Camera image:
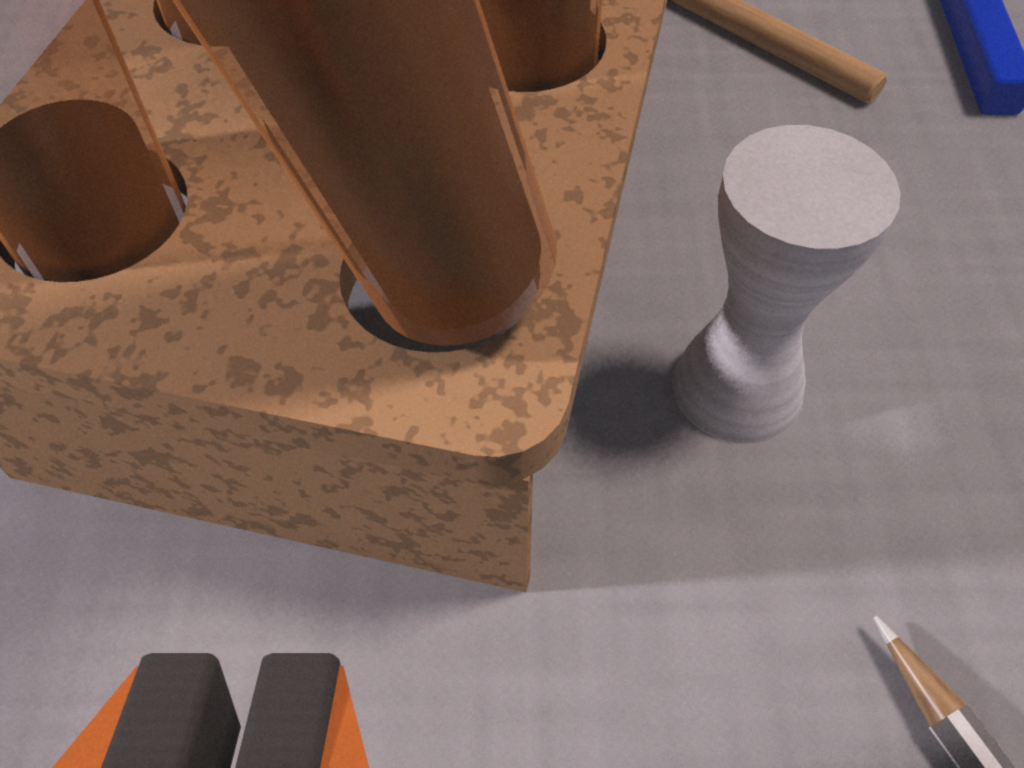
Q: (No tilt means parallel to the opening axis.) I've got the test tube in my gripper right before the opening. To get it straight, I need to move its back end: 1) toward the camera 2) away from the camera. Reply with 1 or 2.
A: 2
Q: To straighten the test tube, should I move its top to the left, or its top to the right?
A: Top to the right
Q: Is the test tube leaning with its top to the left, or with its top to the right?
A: Top to the left
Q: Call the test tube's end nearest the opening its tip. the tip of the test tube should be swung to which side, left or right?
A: left
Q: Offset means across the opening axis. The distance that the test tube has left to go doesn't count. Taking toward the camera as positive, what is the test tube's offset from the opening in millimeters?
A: 4.5 mm
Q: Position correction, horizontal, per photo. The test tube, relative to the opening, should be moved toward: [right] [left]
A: Left
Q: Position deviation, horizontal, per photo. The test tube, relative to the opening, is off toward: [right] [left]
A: Right
